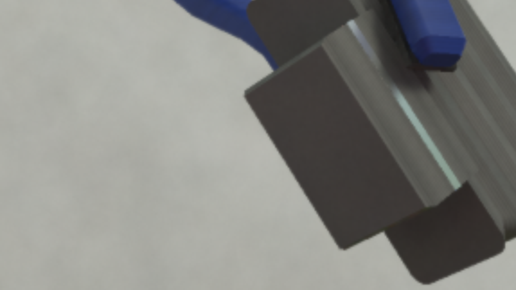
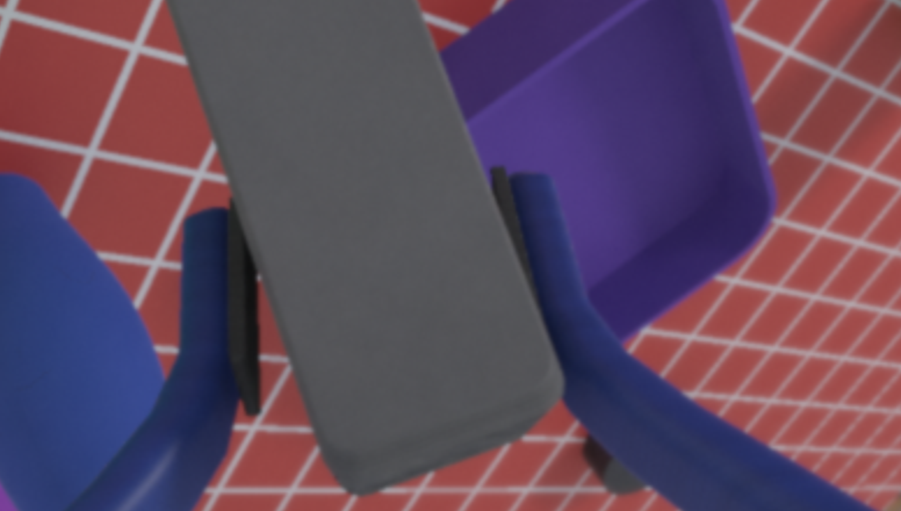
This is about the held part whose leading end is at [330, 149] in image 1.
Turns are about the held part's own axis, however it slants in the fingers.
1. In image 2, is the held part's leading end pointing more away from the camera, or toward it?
Away
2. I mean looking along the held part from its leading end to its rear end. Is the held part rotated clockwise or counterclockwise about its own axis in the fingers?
Clockwise
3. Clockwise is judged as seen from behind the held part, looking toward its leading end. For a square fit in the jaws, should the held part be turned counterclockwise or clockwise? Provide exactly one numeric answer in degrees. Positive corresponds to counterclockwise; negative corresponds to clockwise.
-12.5
